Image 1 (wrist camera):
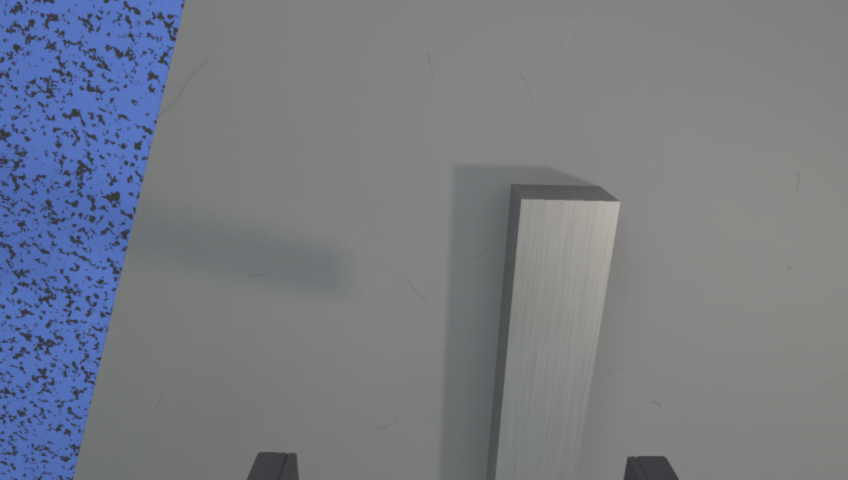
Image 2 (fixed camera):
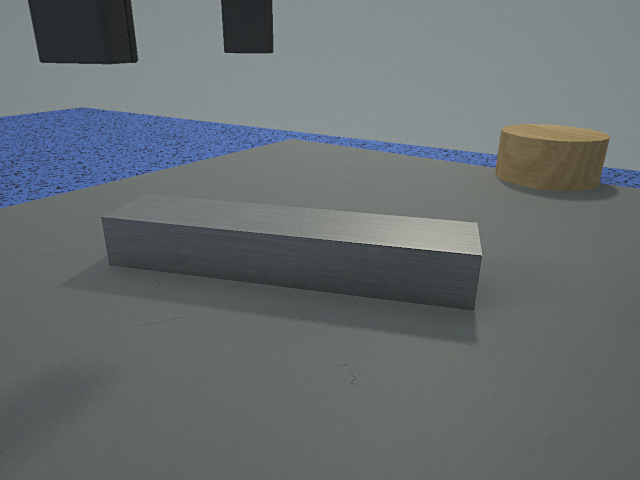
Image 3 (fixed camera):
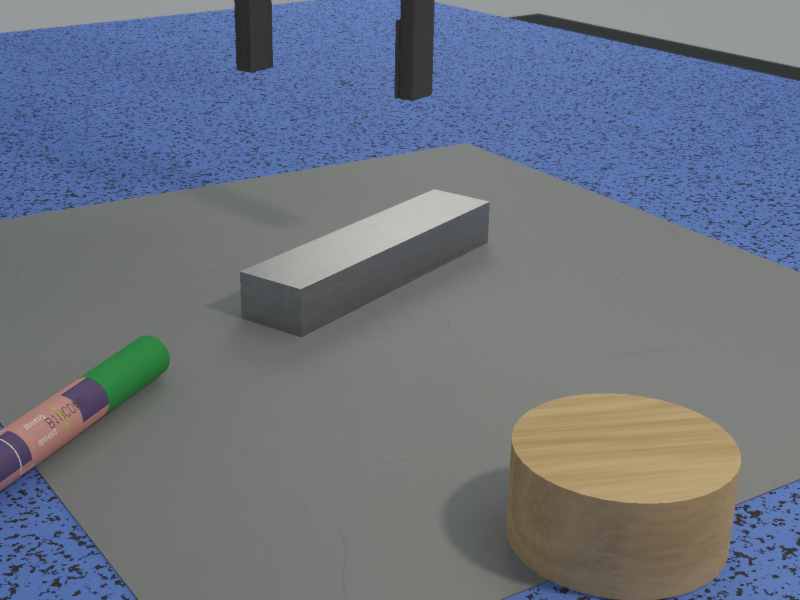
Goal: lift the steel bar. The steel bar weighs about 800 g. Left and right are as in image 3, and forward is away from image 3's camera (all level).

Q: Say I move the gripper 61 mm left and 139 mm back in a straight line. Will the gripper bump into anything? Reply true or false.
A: false
